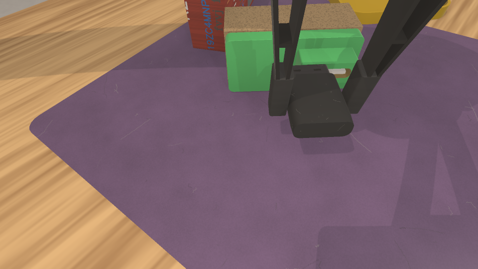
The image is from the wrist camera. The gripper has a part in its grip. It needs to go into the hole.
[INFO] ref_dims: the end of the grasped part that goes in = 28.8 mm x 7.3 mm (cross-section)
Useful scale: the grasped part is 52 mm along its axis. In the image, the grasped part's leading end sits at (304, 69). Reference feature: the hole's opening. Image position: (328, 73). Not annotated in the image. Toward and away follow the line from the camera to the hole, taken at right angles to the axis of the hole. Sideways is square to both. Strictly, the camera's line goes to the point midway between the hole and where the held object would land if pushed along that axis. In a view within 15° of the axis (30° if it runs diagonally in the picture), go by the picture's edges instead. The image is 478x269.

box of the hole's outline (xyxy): [306, 68, 351, 78]
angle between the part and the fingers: 80 degrees
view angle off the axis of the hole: 42 degrees
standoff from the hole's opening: 0.7 mm
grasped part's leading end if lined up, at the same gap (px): (328, 74)
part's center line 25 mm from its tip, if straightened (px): (311, 95)
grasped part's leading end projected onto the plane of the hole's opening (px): (304, 68)
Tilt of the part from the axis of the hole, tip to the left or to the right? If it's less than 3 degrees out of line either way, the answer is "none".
none
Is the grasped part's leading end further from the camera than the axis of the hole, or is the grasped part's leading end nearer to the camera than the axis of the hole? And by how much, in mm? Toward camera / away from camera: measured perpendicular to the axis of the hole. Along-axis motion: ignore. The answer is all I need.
nearer, 11.2 mm
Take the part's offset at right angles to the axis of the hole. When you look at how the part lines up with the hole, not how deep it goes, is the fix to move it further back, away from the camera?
Yes
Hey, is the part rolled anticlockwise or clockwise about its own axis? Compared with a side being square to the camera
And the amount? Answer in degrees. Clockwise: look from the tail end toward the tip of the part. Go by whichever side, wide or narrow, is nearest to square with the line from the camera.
clockwise, 22 degrees
